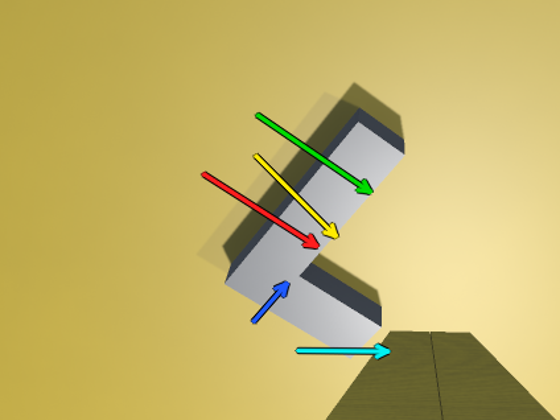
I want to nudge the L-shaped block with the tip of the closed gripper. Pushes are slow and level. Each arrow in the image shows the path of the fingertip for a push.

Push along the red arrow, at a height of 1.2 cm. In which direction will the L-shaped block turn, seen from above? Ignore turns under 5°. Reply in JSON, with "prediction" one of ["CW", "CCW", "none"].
{"prediction": "none"}
